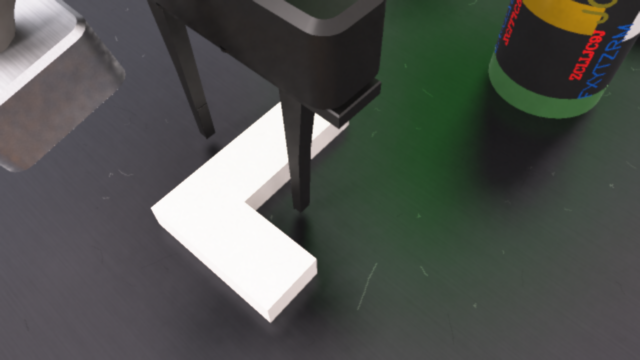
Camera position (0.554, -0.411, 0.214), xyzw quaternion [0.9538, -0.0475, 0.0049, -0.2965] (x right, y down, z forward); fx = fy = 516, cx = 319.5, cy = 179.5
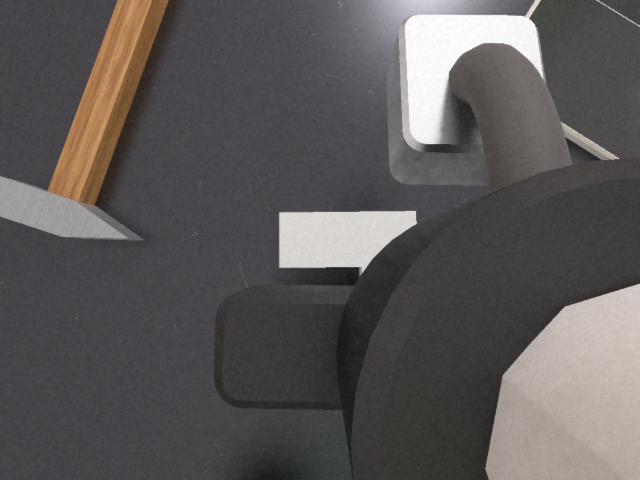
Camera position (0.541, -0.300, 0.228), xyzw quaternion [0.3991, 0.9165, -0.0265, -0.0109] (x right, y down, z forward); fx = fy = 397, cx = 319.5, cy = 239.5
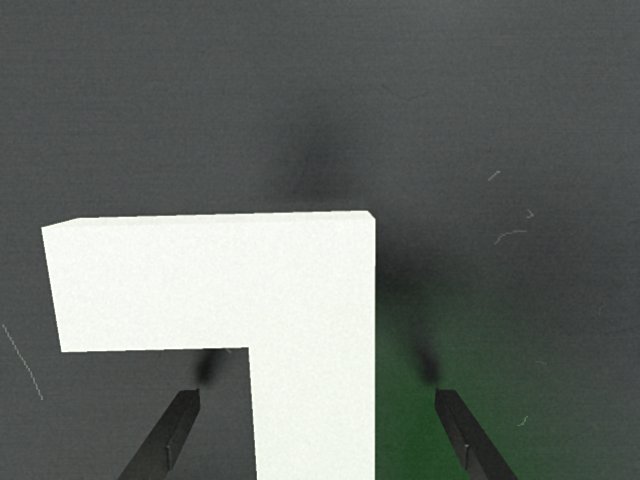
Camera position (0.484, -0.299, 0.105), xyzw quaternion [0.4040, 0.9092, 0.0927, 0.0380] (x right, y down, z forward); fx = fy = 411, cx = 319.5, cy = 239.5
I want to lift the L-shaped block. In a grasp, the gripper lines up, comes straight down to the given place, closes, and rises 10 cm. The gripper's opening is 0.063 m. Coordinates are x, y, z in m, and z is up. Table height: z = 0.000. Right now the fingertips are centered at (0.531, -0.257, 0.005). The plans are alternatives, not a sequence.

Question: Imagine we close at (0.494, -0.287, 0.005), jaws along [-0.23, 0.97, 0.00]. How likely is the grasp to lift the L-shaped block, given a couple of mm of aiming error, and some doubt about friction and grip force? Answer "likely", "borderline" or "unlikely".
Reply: unlikely

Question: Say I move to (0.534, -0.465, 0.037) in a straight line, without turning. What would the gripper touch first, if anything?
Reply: The L-shaped block

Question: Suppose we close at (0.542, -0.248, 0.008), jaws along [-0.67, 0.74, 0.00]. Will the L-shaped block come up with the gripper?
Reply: Yes

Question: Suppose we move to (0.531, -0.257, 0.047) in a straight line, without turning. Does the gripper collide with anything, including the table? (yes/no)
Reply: no

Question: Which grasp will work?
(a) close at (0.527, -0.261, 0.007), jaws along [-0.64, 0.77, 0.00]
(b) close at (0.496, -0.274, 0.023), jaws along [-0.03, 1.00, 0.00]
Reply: (a)

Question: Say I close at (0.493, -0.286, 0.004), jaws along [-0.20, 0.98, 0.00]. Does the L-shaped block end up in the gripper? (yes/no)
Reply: no
